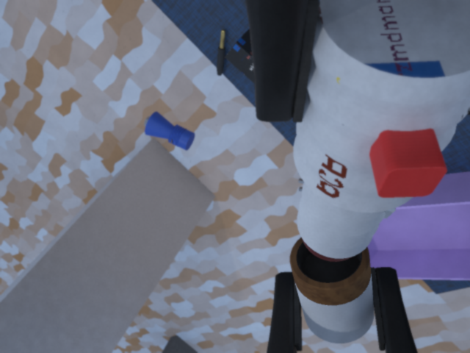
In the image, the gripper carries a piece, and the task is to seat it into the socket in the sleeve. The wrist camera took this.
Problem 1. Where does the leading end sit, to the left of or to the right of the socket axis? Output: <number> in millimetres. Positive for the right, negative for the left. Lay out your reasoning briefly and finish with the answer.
Leading end at (331, 233), socket at (328, 255)
Gap along the axis ≈ 7.7 mm
Pushed straight in, it lands at (334, 250)
Its miss has a component of 6.2 px to the right
Scale that way ≈ 3.4 px/mm
Offset = 6.2 / 3.4 = 1.8 mm
Answer: 1.8
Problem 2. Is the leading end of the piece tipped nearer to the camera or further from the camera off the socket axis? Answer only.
Further
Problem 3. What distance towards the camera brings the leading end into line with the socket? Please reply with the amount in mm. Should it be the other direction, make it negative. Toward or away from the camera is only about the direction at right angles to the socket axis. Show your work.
Leading end at (331, 233), socket at (328, 255)
Gap along the axis ≈ 7.7 mm
Pushed straight in, it lands at (334, 250)
Its miss has a component of 4.3 px further from the camera
Scale that way ≈ 2.68 px/mm
Offset = 4.3 / 2.68 = 1.6 mm
Answer: 1.6
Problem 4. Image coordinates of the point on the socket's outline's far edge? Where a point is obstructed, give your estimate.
(324, 232)
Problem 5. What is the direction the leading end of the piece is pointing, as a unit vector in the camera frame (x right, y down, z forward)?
[0.03, 0.53, 0.85]
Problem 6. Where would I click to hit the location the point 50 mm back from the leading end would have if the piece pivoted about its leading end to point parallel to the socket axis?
(307, 83)
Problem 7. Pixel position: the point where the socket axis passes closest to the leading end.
(325, 238)
